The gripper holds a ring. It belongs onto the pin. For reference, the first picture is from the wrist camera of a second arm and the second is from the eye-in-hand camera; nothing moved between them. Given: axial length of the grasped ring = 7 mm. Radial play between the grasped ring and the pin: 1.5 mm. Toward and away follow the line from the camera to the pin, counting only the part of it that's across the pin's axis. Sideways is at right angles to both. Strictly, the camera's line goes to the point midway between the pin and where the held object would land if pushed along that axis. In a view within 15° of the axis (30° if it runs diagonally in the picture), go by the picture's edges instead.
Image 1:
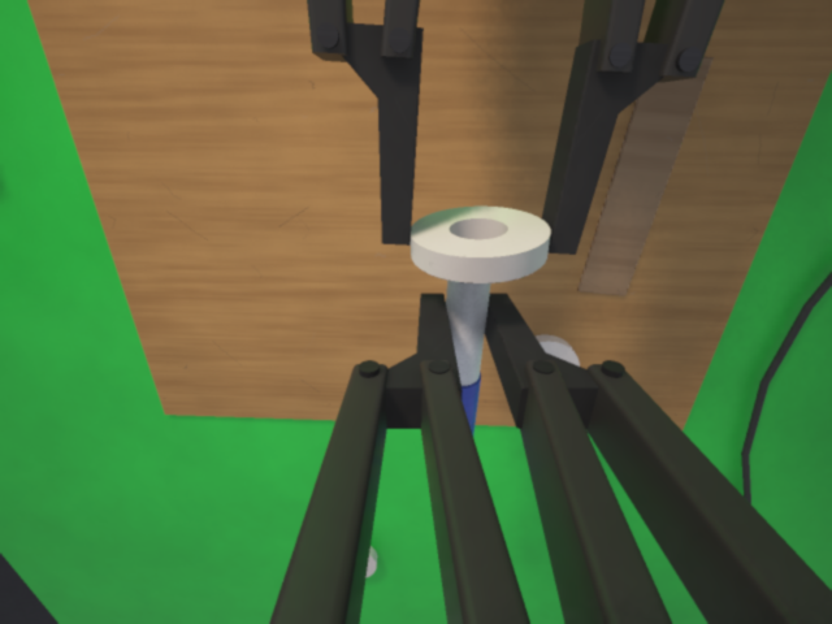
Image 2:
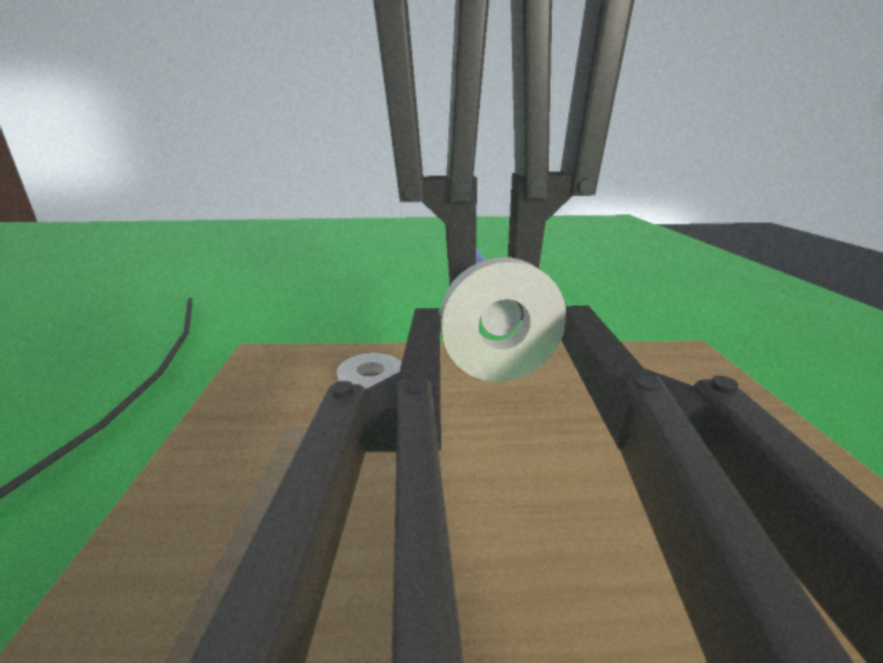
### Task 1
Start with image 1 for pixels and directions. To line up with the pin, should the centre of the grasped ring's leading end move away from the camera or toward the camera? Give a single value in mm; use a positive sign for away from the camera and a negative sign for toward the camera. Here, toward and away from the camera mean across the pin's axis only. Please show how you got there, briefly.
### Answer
Image 1: leading end at [477, 252], pin at [470, 261]
Image 2: leading end at [498, 317], pin at [501, 316]
Let g be the gap along the axis, d the offset away from image 1's camera, and s the offset to the right in image 1
s ≈ 1.6 mm
In image 1 it looks 2.6 mm out along the axis: 0.91 g + 0.42 d = 2.6
In image 2 it looks -0.8 mm across the axis (right is positive): -0.64 d - 0.76 s = -0.8
Solving: g = 3.2 mm, d = -0.7 mm
=> 0.7
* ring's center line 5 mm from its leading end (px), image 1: [478, 235]
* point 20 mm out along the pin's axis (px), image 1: [477, 190]
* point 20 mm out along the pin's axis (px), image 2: [515, 340]
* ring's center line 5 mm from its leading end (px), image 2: [502, 322]
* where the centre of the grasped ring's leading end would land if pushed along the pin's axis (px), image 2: [496, 313]
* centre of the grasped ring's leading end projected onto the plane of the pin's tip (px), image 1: [476, 262]
